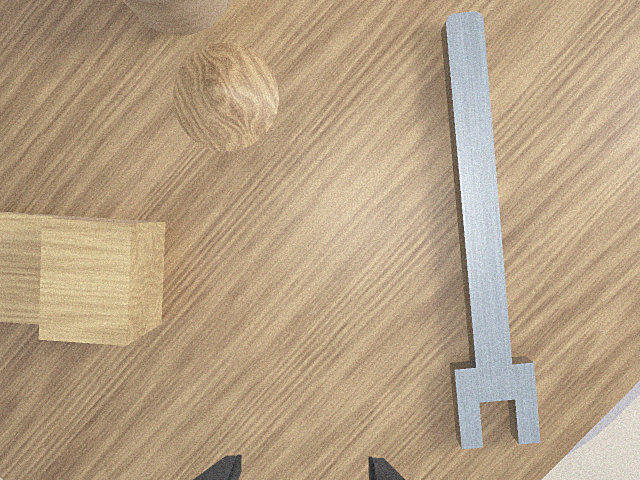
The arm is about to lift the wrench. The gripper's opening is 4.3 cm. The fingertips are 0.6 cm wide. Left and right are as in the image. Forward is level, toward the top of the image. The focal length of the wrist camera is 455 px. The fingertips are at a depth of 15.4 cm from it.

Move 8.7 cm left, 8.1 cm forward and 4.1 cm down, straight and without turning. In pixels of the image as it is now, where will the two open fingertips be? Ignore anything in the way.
(56, 222) and (155, 222)

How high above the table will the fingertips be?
2.7 cm

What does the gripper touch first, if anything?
The stepped block

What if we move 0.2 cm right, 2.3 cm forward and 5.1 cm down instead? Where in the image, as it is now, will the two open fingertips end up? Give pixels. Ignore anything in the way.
(269, 350) and (365, 351)
